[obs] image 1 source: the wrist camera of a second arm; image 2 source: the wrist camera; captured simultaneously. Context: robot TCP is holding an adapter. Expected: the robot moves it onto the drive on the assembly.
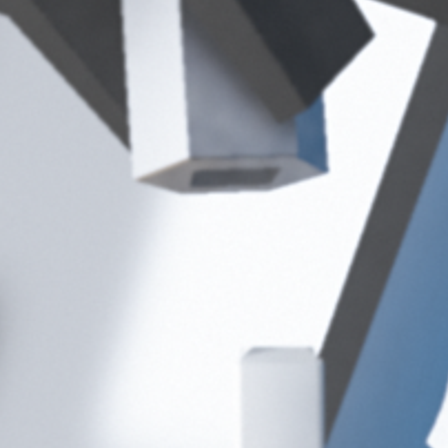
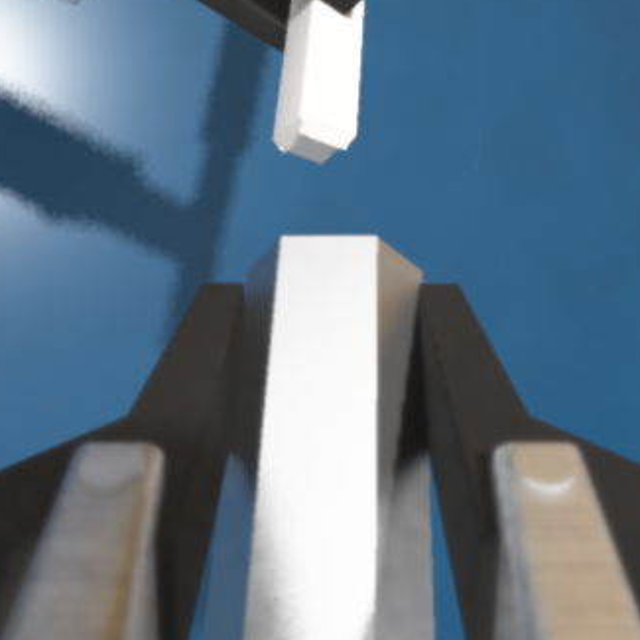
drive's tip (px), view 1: (276, 345)
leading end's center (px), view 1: (233, 178)
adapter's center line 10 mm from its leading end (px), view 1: (228, 91)
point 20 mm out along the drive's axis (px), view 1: (274, 167)
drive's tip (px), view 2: (312, 149)
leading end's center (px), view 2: (334, 268)
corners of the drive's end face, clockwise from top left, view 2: (277, 151), (302, 129), (348, 147), (321, 167)
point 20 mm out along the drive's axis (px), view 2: (299, 278)
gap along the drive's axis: 19 mm
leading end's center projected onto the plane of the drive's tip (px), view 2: (343, 142)
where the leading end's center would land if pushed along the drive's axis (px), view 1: (235, 346)
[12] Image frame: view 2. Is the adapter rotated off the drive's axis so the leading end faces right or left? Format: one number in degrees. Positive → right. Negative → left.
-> -1
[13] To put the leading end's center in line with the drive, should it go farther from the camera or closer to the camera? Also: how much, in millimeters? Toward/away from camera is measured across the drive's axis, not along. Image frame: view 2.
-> farther, 3 mm
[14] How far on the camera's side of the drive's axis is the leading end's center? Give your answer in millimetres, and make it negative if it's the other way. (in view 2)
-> 3
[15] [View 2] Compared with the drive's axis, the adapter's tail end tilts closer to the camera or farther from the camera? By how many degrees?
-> closer, 3°
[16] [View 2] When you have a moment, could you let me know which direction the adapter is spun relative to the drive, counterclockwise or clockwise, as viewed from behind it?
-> Counterclockwise
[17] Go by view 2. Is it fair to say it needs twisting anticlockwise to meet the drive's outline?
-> No
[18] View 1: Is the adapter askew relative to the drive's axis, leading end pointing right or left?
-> right
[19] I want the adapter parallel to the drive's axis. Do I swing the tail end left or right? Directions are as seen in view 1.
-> right
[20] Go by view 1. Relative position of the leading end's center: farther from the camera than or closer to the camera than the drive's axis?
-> farther
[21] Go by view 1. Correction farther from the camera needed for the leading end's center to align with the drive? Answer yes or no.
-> no
